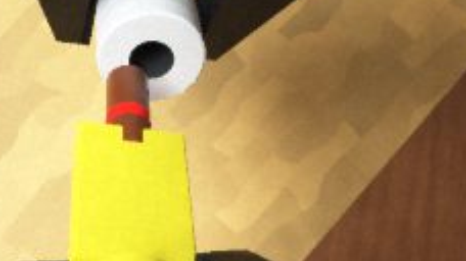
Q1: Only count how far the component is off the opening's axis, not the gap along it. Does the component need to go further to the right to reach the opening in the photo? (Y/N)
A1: Y

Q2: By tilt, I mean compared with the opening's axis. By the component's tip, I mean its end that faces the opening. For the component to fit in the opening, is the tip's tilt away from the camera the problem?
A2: No

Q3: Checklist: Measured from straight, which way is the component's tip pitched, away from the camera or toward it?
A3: The tip is pitched 1.7° toward the camera.
